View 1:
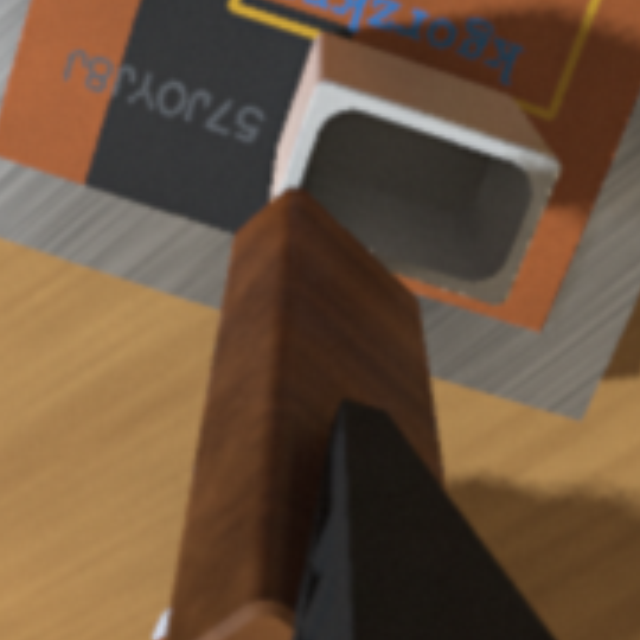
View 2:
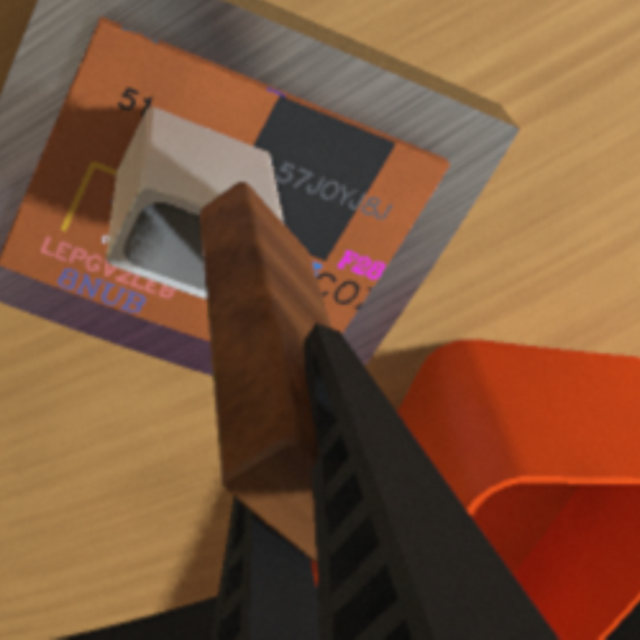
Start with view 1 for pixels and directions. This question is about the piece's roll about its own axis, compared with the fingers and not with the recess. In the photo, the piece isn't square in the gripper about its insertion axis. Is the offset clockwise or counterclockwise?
Clockwise
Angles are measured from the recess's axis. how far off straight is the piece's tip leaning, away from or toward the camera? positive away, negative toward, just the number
-5°
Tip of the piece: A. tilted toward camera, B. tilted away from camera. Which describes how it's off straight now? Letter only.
A
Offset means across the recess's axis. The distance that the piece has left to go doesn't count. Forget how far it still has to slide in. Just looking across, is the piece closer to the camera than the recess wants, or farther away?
farther away
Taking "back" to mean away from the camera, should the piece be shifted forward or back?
forward
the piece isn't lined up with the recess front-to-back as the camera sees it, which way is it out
back, away from the camera
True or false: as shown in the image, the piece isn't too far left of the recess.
False
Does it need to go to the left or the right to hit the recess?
right
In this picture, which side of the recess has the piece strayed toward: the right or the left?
It has strayed toward the left.
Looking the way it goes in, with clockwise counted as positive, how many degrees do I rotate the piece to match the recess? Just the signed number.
-27
